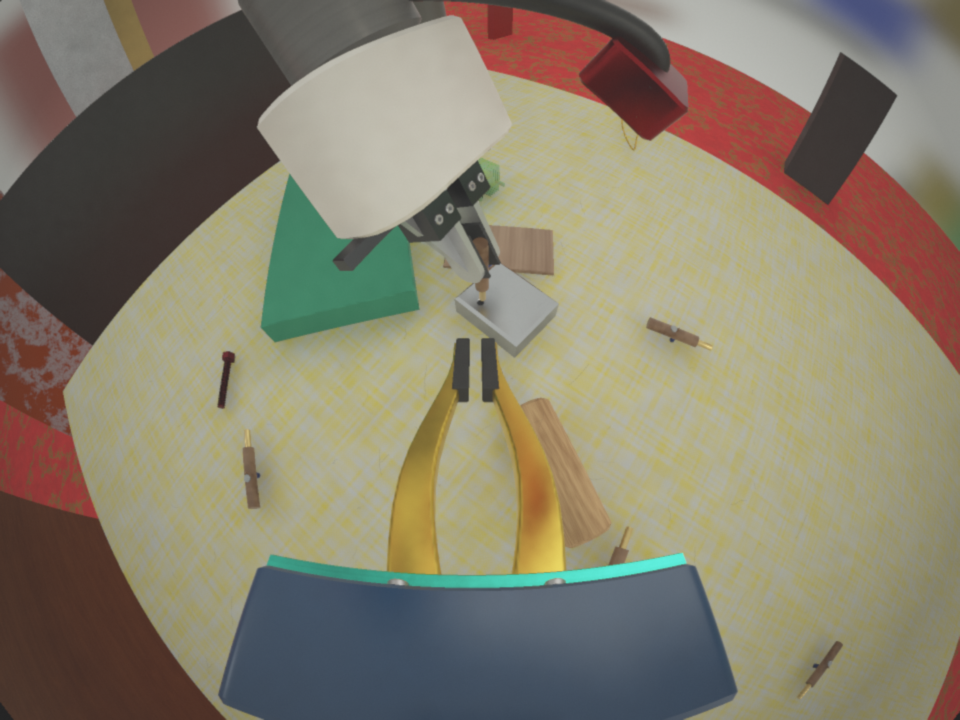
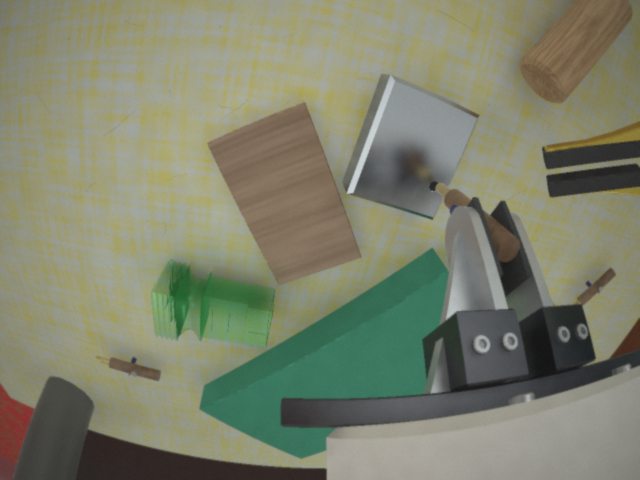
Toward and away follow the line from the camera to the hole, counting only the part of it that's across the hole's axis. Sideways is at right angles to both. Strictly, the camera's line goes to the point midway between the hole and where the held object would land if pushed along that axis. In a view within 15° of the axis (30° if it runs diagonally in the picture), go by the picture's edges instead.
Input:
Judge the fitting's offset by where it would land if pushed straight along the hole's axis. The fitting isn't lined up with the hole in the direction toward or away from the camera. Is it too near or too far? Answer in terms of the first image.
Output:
Too near
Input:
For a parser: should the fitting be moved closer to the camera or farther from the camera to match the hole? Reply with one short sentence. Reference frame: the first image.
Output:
It should be moved farther from the camera.
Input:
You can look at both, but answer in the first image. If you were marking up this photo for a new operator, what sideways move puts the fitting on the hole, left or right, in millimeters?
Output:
Left, 1.4 mm
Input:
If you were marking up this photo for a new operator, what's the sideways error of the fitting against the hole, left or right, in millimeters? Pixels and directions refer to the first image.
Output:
Right, 1.4 mm
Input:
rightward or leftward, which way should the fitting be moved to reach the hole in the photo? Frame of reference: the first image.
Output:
leftward
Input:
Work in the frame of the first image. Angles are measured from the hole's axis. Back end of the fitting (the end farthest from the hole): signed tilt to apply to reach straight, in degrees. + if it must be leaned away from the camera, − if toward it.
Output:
1.9°
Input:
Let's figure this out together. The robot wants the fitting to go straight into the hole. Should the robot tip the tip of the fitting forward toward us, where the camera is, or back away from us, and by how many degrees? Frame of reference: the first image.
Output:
Forward toward us, 1.9 degrees.
